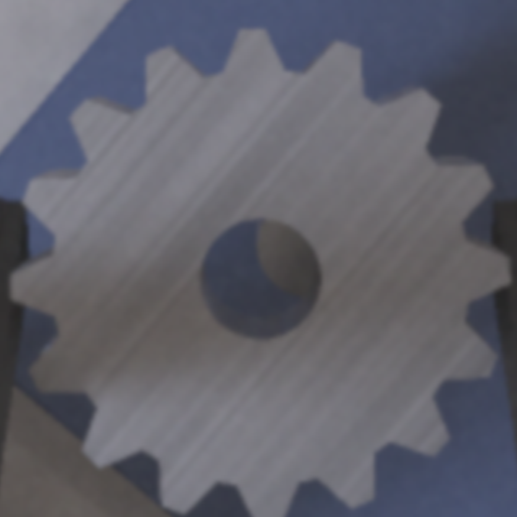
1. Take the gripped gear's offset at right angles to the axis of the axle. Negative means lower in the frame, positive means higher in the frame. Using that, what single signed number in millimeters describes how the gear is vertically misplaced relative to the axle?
-1.2 mm
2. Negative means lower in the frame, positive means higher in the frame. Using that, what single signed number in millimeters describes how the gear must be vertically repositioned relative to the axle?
+1.2 mm
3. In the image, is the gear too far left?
Yes
